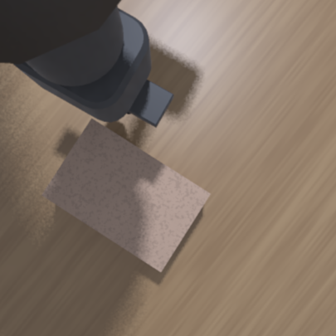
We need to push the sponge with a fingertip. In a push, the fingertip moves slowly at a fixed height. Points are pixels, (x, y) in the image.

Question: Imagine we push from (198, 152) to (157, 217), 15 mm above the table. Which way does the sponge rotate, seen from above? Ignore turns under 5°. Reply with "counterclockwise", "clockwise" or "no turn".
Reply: clockwise

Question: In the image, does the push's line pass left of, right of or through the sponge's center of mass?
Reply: Right of it

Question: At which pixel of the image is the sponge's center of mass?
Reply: (128, 193)
